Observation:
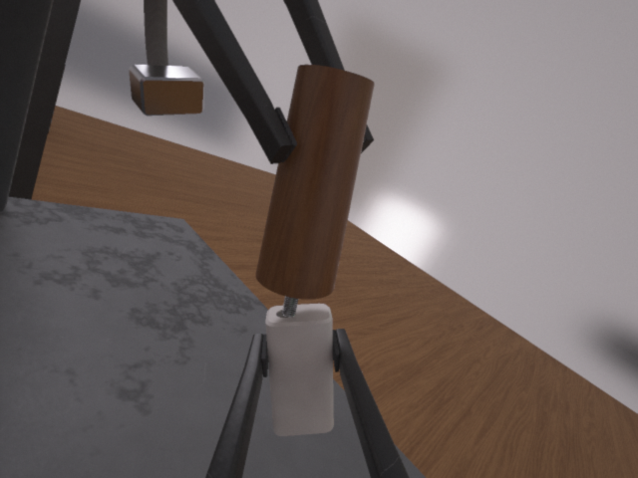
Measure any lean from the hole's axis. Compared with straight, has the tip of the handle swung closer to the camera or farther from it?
farther
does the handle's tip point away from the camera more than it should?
yes
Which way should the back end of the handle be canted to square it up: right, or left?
It should be canted left.
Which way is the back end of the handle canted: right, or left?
It's canted right.
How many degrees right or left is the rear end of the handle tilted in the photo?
13° right.
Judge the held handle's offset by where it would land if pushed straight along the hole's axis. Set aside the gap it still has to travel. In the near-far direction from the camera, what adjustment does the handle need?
Move it farther from the camera.
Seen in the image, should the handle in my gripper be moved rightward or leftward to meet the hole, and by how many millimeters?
Leftward, 2 mm
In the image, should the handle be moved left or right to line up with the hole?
Left
